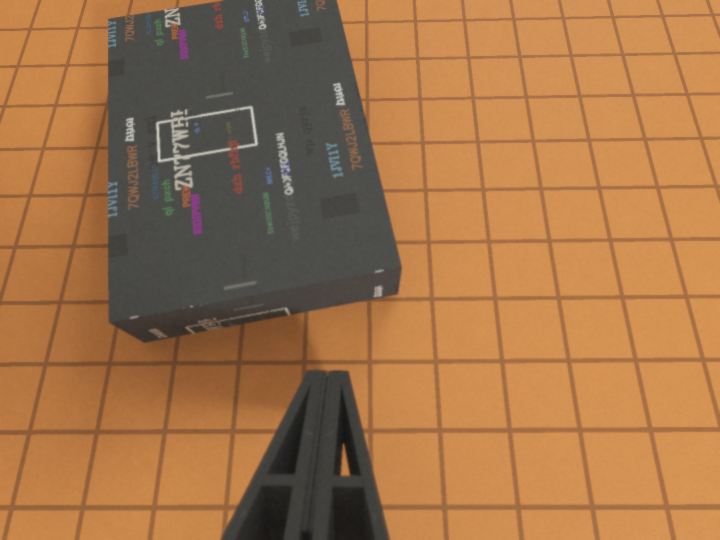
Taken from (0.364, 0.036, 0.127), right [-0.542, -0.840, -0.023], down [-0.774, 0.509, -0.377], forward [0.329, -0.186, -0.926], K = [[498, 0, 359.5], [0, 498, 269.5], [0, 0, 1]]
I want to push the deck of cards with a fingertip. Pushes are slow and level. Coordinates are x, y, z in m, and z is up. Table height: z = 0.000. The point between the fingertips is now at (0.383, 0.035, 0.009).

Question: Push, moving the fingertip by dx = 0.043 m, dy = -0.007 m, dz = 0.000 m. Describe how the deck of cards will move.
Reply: It slides along with almost no turn.

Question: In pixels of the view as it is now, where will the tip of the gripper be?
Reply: (268, 243)

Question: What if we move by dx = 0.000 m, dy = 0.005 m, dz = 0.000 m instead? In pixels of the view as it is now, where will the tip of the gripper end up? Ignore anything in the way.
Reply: (309, 412)
